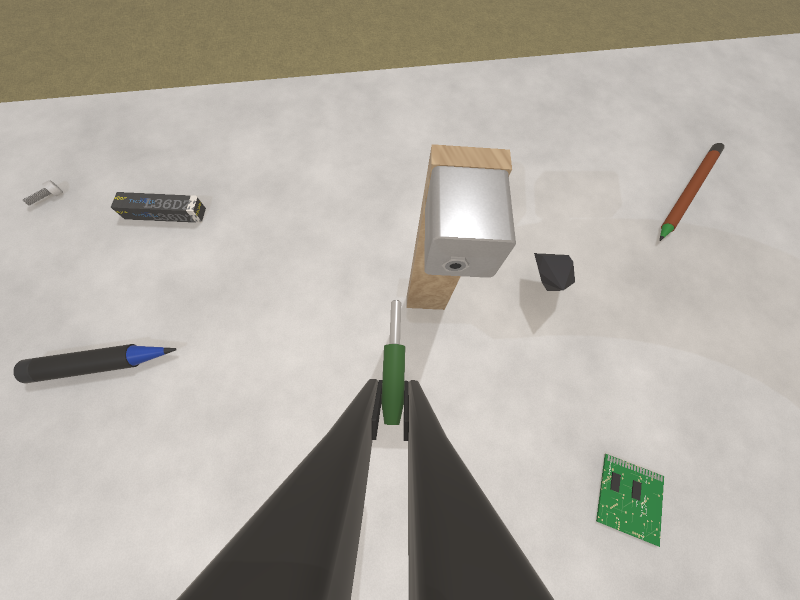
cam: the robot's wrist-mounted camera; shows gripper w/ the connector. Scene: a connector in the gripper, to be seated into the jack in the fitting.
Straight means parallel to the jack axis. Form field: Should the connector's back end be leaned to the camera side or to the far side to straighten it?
The back end should be leaned 2° to the camera side.
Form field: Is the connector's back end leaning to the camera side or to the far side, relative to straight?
The back end leans 2° to the far side.
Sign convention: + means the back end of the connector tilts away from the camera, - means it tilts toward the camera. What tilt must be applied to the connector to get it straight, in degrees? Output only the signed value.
-2
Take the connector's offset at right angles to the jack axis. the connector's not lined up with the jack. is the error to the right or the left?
to the left
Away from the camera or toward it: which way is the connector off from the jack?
away
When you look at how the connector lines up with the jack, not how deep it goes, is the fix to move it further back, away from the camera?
No
